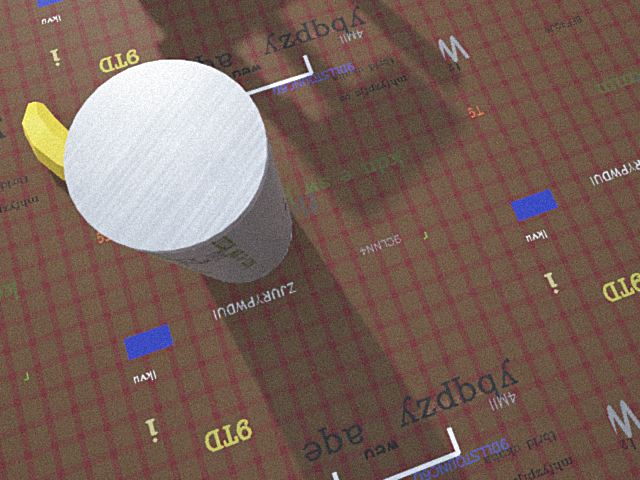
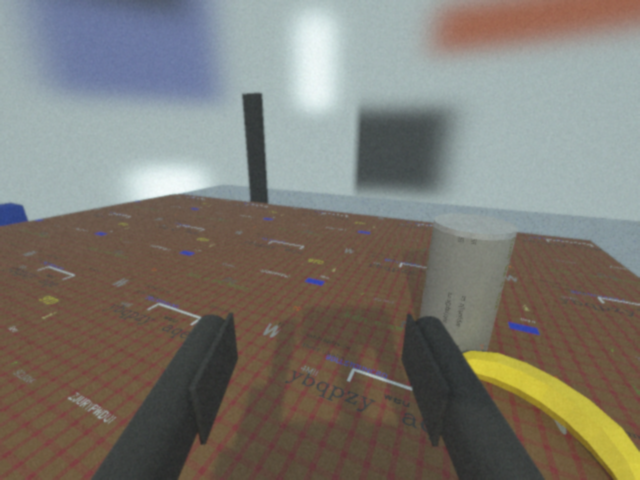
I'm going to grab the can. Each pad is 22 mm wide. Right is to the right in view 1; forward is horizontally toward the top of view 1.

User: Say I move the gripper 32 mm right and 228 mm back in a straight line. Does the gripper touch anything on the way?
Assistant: Yes
